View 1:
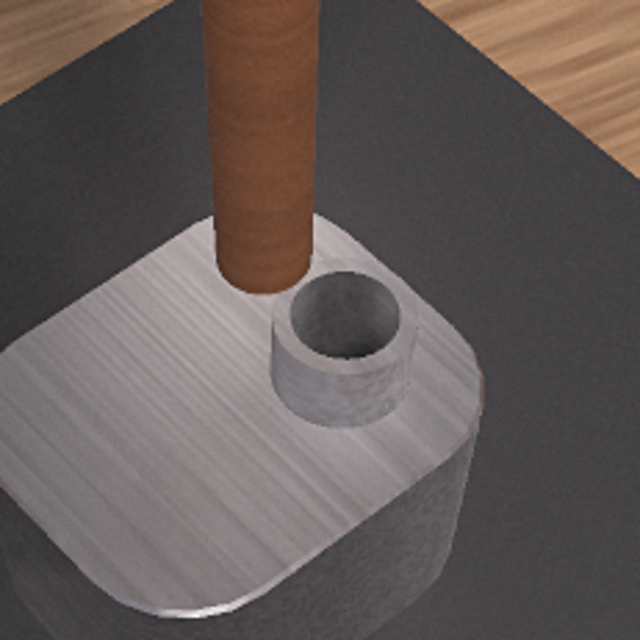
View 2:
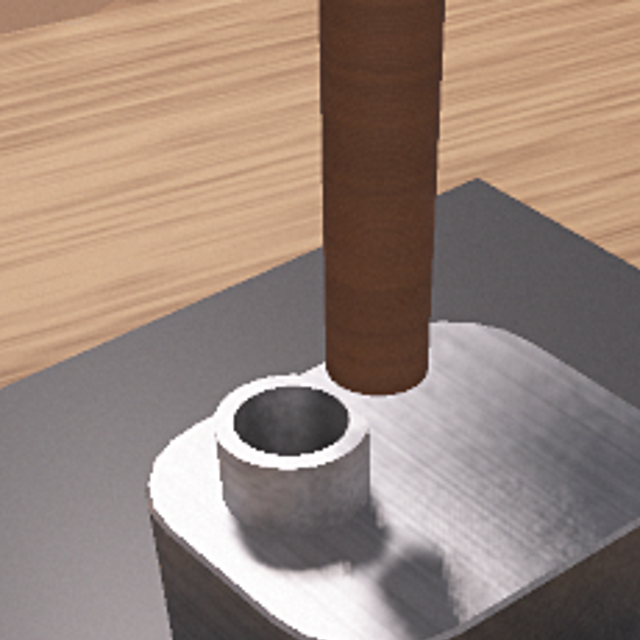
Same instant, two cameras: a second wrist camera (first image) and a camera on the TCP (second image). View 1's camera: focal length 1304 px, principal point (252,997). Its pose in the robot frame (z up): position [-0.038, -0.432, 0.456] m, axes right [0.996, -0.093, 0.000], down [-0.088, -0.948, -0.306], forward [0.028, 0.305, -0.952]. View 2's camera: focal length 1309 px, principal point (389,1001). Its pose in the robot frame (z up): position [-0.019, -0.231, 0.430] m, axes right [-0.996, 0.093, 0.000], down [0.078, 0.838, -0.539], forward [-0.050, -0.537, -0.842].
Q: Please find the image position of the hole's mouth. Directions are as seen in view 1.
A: (345,314)
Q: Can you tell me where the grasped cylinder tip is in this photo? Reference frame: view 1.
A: (263,255)
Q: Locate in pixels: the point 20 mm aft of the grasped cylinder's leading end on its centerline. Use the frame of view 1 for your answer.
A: (260,33)
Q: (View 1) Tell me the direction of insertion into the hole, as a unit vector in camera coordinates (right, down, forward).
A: [0.00, 0.31, 0.95]
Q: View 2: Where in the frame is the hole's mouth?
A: (291,420)
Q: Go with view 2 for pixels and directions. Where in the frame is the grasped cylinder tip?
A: (377,367)
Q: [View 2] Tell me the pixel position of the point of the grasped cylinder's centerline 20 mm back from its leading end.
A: (380,96)
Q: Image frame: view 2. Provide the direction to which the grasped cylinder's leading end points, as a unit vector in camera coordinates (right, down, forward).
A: [-0.02, 0.57, 0.82]
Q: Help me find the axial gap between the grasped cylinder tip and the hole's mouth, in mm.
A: 5.5 mm
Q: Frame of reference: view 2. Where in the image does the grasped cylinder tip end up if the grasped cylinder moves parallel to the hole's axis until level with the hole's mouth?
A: (377,427)
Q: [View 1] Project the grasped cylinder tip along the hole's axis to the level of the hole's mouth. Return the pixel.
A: (263,306)
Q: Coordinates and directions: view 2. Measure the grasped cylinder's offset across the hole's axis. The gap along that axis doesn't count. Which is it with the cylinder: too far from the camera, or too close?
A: Too close to the camera, 1.4 mm.
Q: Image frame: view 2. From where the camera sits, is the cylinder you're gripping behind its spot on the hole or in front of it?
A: In front
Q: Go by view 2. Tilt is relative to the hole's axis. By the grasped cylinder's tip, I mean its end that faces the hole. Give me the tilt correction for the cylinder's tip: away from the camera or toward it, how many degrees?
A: Away from the camera, 2°
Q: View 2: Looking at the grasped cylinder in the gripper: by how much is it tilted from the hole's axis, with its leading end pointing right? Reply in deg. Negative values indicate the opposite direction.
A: -1
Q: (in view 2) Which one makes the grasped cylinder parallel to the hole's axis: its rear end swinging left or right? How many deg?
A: Left, 1°
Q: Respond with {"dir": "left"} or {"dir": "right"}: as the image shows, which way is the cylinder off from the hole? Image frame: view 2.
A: {"dir": "right"}
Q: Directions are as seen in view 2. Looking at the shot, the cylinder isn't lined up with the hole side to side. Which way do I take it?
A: Left
